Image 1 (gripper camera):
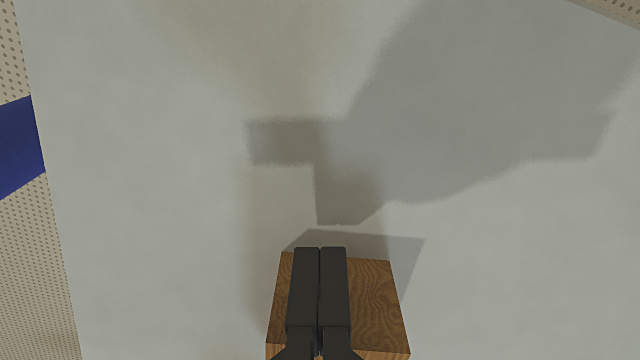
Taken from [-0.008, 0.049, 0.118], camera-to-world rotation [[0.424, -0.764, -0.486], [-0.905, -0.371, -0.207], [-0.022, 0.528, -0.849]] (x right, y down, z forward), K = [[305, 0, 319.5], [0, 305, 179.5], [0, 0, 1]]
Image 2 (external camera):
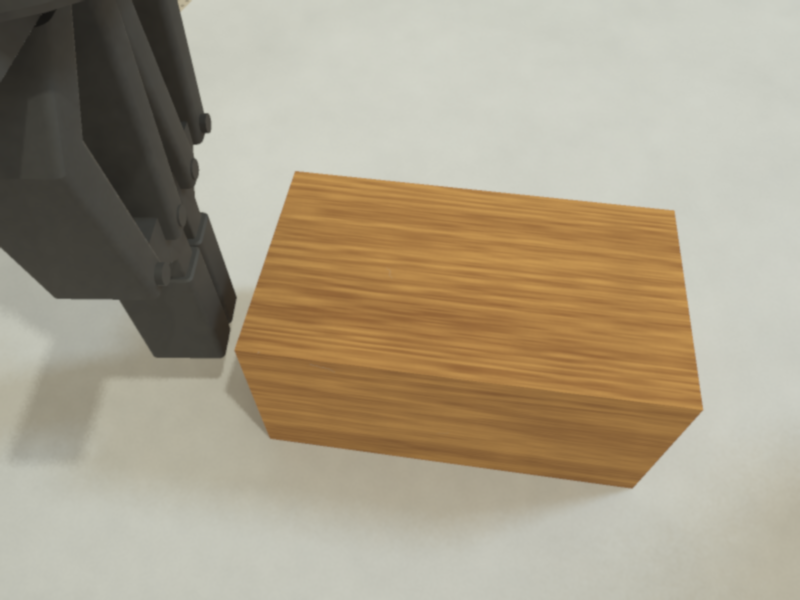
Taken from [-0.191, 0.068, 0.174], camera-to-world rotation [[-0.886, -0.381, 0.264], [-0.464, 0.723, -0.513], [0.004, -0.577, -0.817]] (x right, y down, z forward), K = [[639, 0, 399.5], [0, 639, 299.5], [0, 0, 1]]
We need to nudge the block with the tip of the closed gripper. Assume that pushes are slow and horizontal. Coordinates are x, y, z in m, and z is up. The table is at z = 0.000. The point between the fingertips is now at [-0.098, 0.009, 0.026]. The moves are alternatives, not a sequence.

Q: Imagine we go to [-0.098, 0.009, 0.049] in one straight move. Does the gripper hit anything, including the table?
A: No.

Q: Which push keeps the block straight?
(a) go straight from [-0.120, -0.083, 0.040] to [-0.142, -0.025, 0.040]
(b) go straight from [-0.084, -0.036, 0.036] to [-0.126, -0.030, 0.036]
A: (b)

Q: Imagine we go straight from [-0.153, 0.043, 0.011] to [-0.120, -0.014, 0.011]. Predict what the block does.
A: It slides, and turns clockwise by about 40° (seen from above).

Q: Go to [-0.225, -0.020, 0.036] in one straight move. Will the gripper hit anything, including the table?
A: Yes.

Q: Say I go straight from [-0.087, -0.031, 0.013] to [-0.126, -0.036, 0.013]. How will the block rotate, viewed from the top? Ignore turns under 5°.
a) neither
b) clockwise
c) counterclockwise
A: b

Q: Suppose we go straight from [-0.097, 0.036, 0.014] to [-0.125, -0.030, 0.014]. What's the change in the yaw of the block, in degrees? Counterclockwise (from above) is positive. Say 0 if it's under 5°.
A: -18

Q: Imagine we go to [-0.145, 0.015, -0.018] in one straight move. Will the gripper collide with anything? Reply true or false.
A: true

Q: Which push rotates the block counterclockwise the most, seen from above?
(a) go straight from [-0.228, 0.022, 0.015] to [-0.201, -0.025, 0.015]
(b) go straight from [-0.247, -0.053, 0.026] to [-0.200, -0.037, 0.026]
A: (a)
